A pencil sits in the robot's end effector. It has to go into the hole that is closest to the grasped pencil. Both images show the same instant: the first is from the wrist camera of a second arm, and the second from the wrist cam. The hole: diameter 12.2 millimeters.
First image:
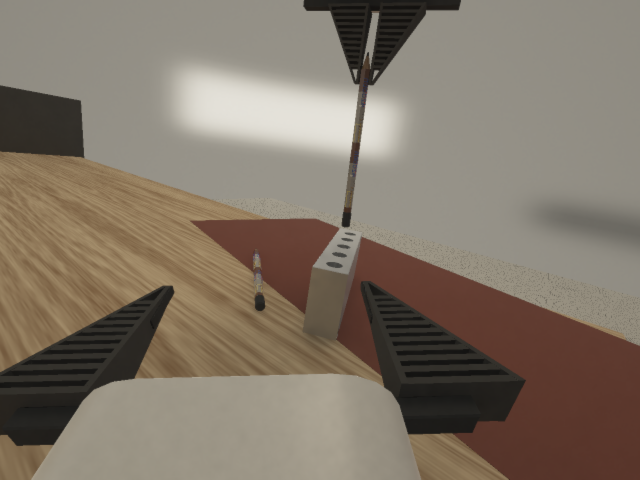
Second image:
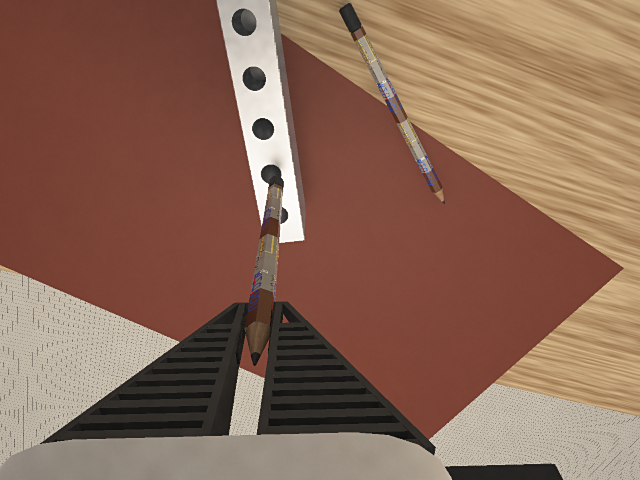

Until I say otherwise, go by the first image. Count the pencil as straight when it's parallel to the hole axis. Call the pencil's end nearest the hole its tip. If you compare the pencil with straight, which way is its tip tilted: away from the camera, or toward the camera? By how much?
Away from the camera, 3 degrees

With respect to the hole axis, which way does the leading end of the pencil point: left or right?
right

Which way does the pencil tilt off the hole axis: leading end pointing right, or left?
right

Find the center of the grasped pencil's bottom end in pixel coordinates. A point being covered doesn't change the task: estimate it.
(345, 226)

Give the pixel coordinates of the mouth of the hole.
(347, 239)

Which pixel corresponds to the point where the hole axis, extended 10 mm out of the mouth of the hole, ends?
(349, 229)

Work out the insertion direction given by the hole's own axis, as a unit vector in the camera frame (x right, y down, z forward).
[-0.14, 0.95, 0.27]

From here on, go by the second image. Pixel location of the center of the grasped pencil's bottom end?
(276, 182)

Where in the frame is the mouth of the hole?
(271, 174)

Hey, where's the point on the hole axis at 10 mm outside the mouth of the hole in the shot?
(269, 180)

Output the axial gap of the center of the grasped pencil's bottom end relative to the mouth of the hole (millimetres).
12.2

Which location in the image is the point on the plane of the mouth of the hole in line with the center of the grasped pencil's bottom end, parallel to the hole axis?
(278, 174)

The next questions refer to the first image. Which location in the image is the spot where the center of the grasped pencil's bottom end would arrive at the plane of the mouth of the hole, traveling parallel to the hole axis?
(343, 238)
